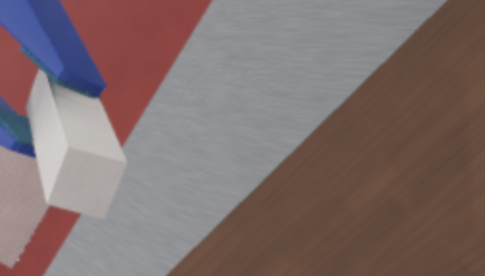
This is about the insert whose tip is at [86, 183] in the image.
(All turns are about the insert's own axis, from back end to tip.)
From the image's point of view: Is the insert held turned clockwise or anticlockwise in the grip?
Anticlockwise
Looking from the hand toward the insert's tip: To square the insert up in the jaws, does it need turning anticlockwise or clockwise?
Anticlockwise
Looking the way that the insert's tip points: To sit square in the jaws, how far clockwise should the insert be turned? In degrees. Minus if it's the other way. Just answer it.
-15.5
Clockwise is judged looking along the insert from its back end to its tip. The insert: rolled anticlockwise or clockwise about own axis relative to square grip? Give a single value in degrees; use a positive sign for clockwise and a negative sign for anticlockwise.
15.5
